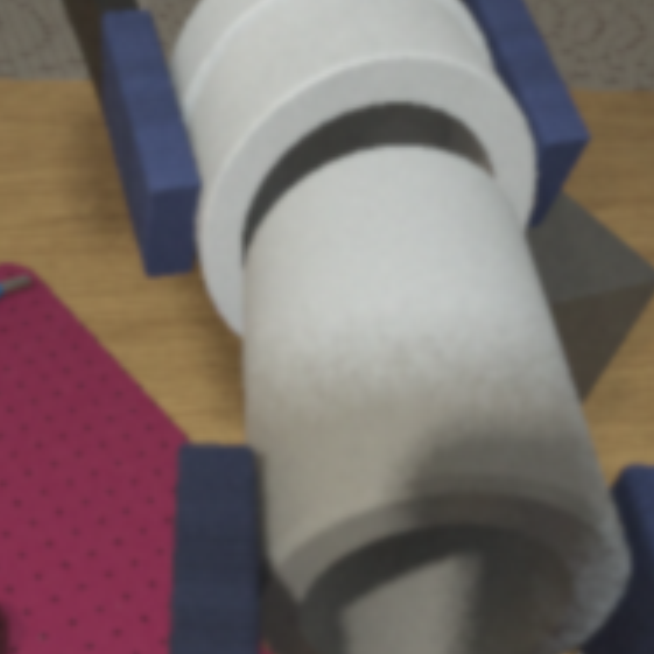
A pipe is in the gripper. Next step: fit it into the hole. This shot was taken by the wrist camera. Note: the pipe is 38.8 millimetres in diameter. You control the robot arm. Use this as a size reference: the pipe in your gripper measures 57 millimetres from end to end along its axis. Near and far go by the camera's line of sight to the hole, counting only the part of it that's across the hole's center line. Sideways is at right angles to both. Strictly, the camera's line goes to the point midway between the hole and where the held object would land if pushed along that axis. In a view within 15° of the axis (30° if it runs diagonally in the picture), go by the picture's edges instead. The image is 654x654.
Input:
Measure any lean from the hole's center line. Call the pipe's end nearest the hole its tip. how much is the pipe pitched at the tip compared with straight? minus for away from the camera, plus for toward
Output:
-4.0°
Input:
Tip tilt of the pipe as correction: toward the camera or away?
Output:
As correction, the tip should be tilted 4.0° toward the camera.
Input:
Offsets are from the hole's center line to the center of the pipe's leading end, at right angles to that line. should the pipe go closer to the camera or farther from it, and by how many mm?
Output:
farther from the camera, 2.6 mm
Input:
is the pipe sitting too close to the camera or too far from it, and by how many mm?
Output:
too close to the camera, 2.6 mm
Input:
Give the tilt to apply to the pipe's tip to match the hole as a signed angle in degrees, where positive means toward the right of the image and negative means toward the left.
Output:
-7.4°
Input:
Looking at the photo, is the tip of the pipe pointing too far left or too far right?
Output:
It's pointing too far right.
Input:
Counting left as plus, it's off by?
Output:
1.0 mm
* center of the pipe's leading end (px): (379, 283)
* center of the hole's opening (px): (367, 234)
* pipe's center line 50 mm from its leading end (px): (424, 558)
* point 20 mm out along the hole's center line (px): (400, 316)
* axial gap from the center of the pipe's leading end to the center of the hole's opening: 14.8 mm
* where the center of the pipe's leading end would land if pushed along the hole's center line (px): (355, 224)
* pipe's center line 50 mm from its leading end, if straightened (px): (490, 556)
